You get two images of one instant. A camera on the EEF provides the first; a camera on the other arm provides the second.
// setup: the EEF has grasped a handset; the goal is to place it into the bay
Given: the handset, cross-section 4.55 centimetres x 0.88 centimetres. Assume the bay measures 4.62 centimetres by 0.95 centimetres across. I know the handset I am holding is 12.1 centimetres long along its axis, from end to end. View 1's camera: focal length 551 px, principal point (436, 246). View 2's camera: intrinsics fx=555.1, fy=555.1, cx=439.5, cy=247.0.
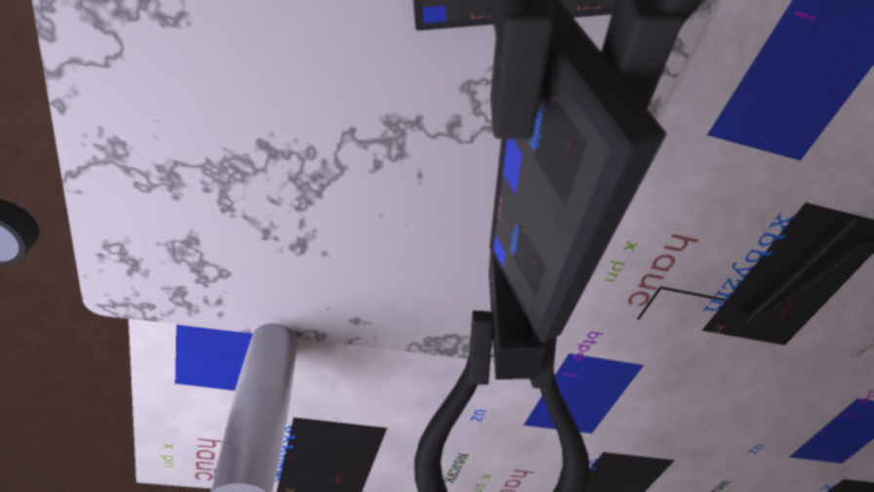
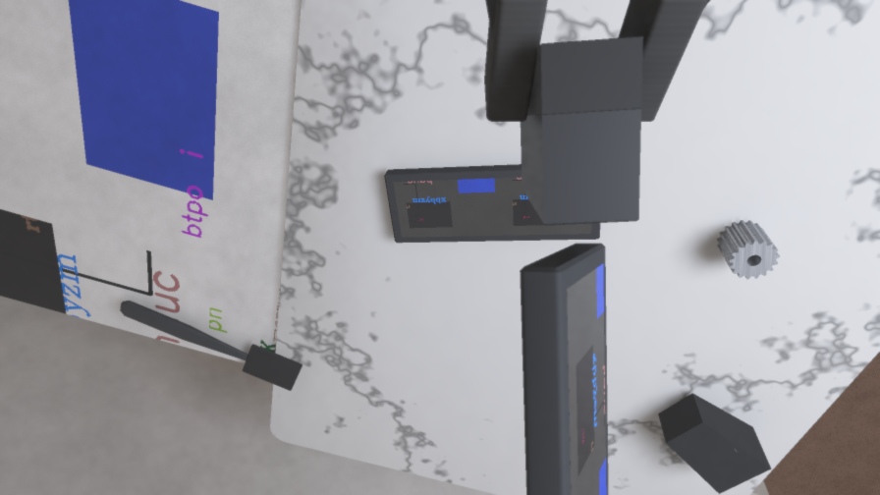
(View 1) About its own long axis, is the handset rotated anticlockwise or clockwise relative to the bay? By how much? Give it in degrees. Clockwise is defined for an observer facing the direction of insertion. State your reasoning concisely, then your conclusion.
Across its tip, its midline runs from (515, 292) to (531, 285)
Matched to the bay, that would run from (514, 289) to (532, 288)
So it's rolled about 24° anticlockwise
Answer: anticlockwise, 24 degrees

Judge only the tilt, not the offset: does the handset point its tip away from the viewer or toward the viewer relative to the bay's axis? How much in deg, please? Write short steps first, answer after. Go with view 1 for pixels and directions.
If it were straight, the handset would be seen about 30° from end-on
It's seen about 23° from end-on
Its rear end leans 30 - 23 = 7° toward the viewer, so its tip points away from the viewer
Answer: away, 7 degrees

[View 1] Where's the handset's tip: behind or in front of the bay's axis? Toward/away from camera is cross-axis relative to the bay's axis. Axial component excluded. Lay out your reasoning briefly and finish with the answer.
View 1: tip at (523, 289), bay at (516, 287)
View 2: tip at (568, 253), bay at (568, 202)
Let g be the gap along the axis, d the offset away from view 1's camera, and s the offset to the right in view 1
s ≈ 2.9 mm
In view 1 it looks -0.3 mm out along the axis: 0.5 g + 0.87 d - 0.01 s = -0.3
In view 2 it looks 11.9 mm out along the axis: 0.99 g - 0.15 d + 0.06 s = 11.9
Solving: g = 10.9 mm, d = -6.5 mm
Answer: in front

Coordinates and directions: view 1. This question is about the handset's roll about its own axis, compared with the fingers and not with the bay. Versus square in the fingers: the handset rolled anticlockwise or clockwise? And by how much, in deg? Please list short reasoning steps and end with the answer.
Across its tip, its midline runs from (515, 292) to (531, 285)
Square in the fingers, that would run from (514, 289) to (532, 288)
So it's rolled about 24° anticlockwise
Answer: anticlockwise, 24 degrees

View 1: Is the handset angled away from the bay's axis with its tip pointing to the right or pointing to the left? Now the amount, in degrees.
left, 2 degrees

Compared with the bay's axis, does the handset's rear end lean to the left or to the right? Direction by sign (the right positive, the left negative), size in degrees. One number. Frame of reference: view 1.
+2

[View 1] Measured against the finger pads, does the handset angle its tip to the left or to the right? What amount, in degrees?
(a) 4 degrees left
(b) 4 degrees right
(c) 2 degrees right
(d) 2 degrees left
c
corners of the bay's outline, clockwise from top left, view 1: (501, 242), (523, 241), (533, 337), (509, 338)
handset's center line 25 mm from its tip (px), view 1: (531, 262)
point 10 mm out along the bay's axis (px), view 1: (518, 275)
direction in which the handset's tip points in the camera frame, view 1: [0.04, 0.45, 0.89]
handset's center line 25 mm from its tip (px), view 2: (570, 355)
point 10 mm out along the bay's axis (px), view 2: (568, 242)
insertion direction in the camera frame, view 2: [-0.06, -0.97, -0.23]
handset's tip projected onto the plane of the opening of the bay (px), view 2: (567, 207)
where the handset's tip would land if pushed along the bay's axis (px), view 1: (521, 302)

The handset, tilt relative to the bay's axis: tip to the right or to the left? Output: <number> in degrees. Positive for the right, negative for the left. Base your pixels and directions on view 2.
-1
